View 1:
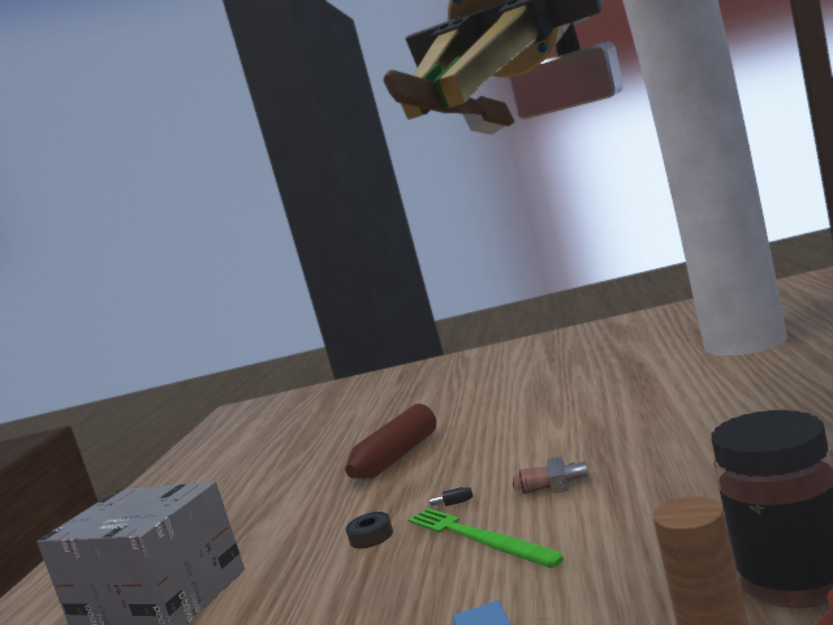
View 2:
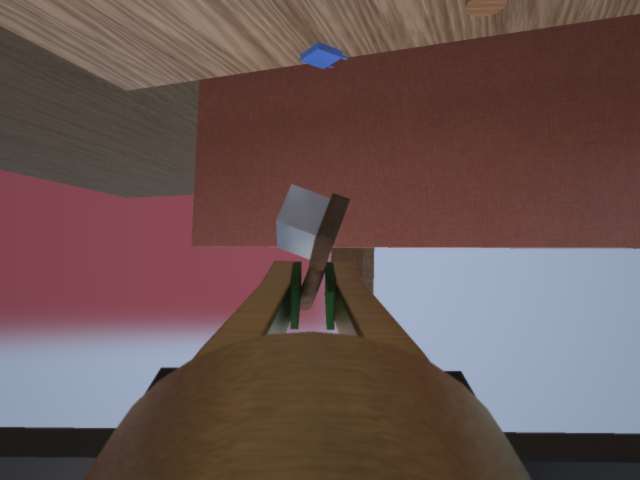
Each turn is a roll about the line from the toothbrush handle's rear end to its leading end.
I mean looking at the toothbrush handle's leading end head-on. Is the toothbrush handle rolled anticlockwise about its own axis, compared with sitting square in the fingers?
yes
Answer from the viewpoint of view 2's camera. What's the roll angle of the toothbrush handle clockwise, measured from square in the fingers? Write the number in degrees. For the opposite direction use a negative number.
19.5
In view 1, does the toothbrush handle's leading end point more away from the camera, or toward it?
toward
